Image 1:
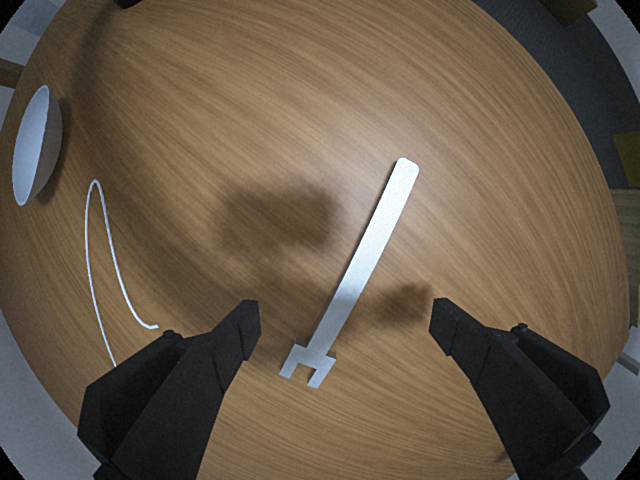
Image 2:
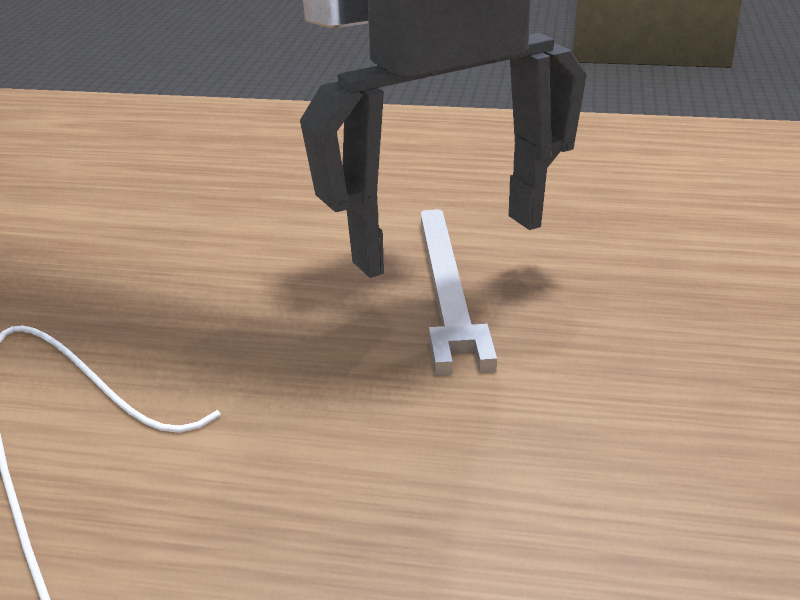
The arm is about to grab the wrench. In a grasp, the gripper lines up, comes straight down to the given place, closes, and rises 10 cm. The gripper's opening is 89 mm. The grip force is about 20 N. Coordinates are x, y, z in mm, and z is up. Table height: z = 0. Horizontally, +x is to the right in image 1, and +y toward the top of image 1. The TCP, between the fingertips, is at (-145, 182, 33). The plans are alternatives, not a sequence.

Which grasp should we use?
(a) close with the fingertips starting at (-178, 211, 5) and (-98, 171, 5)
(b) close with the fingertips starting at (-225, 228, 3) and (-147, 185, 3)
(a)
